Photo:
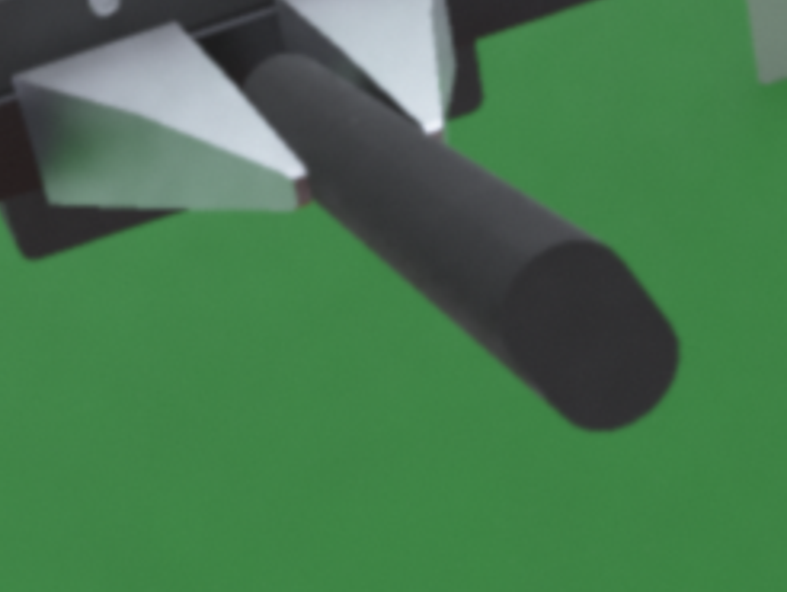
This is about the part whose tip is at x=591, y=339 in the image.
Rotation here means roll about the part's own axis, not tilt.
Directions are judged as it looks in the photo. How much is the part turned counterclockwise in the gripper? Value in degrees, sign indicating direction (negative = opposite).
+26.0
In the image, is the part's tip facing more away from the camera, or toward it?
toward
